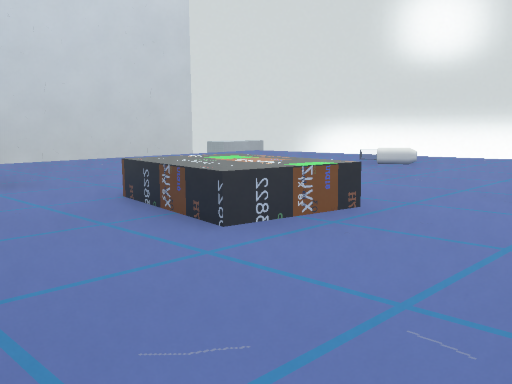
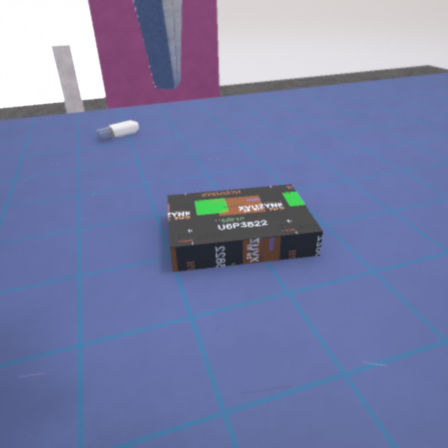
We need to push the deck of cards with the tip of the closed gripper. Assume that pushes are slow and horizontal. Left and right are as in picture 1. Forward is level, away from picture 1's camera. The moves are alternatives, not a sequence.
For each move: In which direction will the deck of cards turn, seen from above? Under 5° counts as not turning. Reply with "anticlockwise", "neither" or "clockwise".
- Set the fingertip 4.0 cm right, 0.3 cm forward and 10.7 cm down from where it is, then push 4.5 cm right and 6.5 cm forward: clockwise
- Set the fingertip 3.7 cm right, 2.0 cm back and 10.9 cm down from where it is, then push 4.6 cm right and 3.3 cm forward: neither
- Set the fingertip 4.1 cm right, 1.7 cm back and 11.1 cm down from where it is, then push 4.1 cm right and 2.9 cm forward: neither
